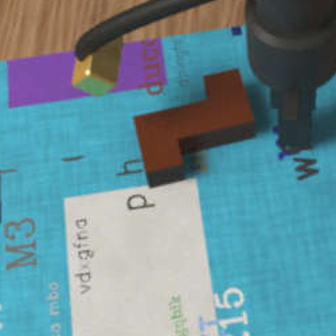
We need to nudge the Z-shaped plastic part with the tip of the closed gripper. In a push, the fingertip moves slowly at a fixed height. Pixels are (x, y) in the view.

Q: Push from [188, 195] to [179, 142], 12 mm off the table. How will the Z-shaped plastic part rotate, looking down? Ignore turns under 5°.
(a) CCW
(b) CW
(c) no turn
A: b

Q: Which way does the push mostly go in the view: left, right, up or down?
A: up
